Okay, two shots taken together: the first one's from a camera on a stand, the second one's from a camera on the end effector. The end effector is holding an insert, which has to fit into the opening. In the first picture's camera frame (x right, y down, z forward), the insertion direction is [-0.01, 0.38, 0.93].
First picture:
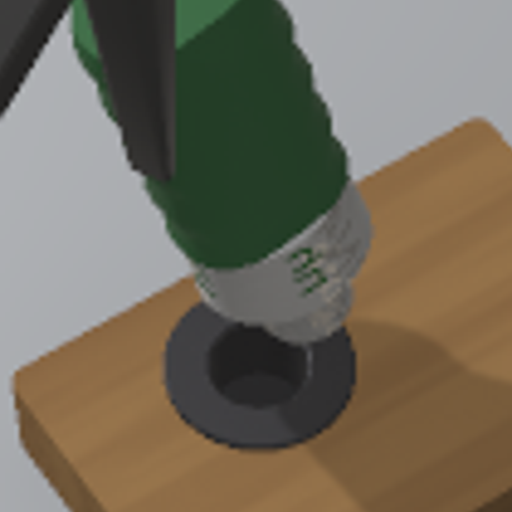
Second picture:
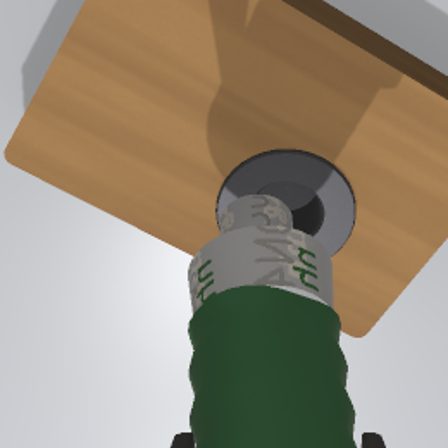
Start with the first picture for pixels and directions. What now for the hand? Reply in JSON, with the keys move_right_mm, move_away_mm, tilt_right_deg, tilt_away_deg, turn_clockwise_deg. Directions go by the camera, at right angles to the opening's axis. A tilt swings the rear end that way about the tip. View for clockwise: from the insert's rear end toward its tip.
{"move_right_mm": -7.5, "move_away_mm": -3.7, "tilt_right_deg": 17, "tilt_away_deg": -2, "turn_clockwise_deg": 0}
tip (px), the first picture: (308, 305)
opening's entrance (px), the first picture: (259, 363)
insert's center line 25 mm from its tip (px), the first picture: (260, 201)
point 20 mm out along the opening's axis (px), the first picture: (259, 286)
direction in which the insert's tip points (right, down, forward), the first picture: [0.29, 0.40, 0.87]
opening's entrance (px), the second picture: (286, 214)
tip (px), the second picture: (255, 218)
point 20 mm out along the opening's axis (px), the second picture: (286, 266)
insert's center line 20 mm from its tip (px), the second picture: (262, 296)
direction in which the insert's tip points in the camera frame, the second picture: [-0.08, -0.70, 0.71]
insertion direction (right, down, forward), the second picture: [0.00, -0.47, 0.88]
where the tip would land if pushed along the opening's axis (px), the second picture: (256, 192)
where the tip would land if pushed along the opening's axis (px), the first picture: (307, 344)
